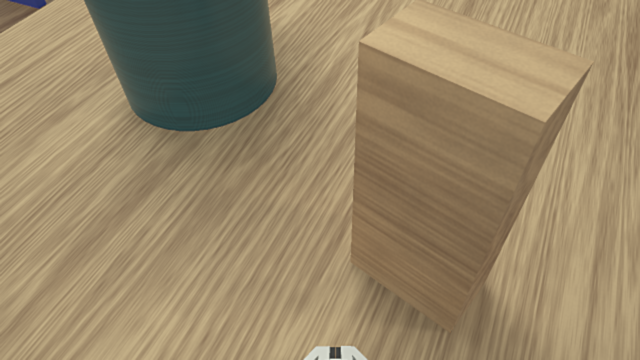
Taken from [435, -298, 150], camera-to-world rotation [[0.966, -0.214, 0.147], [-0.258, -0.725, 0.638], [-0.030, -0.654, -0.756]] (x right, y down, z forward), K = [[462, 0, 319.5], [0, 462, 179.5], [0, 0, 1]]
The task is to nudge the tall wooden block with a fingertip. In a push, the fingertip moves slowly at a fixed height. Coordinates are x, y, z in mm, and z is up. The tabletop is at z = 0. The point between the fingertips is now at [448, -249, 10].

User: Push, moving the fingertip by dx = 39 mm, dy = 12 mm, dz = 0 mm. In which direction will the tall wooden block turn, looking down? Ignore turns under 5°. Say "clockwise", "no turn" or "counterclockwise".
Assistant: counterclockwise
